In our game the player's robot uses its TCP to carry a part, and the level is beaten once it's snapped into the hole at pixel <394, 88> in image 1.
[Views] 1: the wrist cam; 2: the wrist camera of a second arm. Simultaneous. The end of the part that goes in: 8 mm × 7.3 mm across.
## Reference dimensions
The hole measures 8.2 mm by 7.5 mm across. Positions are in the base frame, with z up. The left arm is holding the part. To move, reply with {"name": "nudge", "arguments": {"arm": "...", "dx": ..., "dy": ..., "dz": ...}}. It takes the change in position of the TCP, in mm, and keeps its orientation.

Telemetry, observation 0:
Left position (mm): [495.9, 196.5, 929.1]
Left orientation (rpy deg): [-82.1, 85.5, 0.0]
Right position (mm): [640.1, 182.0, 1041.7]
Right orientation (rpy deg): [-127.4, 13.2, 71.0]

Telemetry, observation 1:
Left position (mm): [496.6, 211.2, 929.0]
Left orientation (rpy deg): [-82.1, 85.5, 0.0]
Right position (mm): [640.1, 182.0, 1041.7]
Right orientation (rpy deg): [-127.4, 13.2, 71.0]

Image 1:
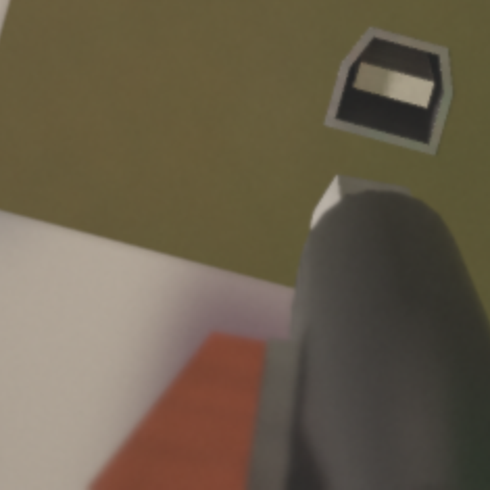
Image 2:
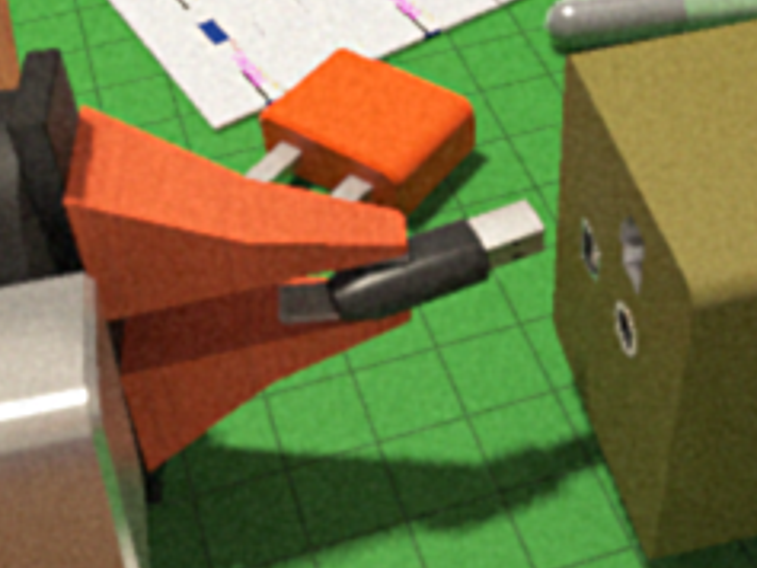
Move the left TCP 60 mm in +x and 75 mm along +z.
{"name": "nudge", "arguments": {"arm": "left", "dx": 60.0, "dy": 0.0, "dz": 75.0}}
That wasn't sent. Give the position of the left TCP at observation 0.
[495.9, 196.5, 929.1]
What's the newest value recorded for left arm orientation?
[-82.1, 85.5, 0.0]
